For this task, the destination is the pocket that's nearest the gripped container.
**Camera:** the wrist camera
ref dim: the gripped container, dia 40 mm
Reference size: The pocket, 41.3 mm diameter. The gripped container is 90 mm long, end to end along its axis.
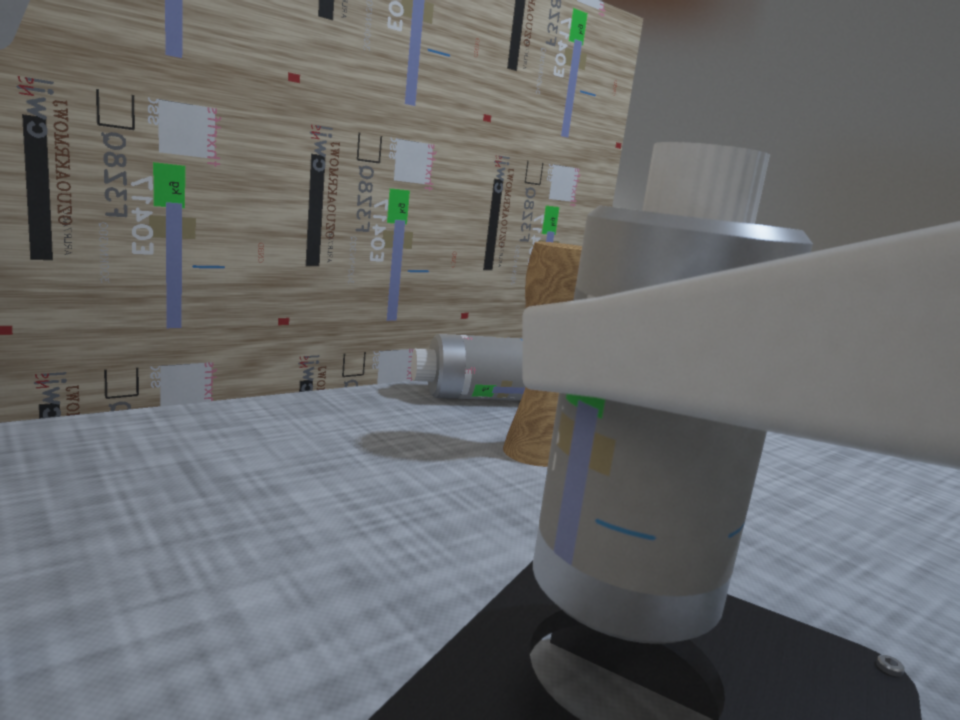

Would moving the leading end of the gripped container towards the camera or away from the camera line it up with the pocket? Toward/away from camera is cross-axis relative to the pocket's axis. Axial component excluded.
Towards
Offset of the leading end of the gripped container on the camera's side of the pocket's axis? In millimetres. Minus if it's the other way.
-3.0
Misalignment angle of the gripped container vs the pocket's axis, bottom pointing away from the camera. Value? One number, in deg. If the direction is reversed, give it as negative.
0
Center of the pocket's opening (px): (624, 664)
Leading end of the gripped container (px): (623, 586)
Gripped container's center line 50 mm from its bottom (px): (668, 363)
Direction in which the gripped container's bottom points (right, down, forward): [-0.12, 0.96, 0.25]
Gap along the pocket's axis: 16.3 mm
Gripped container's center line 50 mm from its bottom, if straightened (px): (668, 363)
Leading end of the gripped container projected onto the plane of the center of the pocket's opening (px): (611, 651)
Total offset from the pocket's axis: 4.5 mm
